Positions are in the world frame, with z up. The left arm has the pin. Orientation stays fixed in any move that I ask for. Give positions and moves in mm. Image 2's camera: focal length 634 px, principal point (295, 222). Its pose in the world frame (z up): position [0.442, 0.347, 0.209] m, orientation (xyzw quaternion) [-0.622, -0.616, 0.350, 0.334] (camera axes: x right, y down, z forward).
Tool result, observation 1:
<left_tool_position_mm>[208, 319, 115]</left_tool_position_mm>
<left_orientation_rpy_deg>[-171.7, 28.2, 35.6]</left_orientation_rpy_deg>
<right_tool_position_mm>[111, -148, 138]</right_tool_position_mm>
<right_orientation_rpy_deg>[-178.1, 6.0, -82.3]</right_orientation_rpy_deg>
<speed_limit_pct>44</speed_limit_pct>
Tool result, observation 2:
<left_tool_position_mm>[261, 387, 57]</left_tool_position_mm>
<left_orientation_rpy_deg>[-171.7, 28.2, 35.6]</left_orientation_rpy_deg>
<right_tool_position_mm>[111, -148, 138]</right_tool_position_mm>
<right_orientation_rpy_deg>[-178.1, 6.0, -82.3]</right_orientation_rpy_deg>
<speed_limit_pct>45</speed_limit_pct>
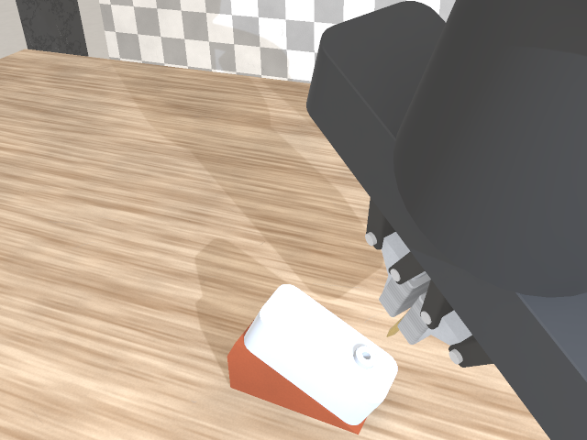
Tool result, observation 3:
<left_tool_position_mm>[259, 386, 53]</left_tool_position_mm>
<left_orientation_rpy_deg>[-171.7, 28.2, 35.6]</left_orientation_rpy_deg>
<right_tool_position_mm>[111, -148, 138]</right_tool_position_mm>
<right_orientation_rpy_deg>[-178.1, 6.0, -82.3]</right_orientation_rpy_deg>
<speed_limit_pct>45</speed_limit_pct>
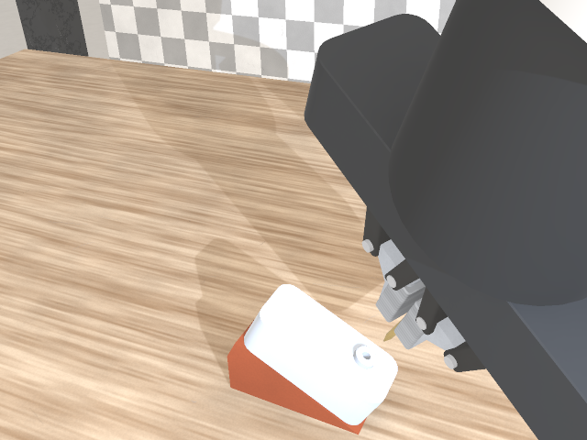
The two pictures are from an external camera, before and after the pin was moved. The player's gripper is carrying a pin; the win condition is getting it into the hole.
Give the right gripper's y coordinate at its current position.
-148 mm
